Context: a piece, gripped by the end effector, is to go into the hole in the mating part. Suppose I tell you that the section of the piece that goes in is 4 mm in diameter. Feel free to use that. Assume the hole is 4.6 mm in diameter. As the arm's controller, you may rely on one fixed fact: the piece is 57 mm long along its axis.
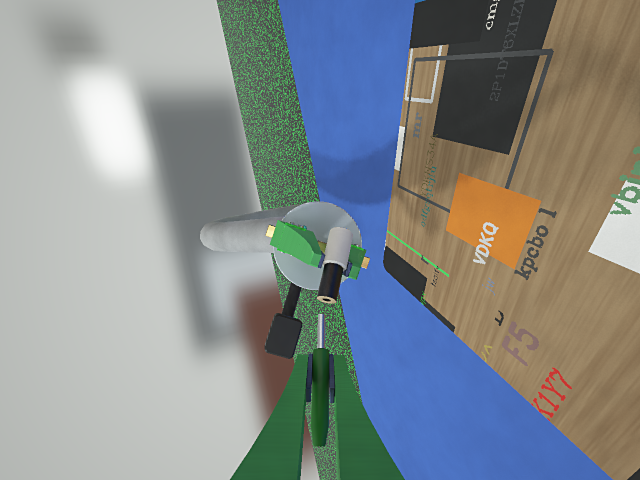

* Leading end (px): (321, 313)
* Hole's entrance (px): (326, 299)
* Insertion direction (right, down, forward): [0.22, -0.85, 0.48]
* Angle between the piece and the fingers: 45 deg
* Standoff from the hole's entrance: 6 mm
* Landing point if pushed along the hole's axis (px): (324, 302)

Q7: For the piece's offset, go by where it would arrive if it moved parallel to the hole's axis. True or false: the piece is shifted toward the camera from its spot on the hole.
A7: False

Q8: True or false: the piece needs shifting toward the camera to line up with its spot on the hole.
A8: True
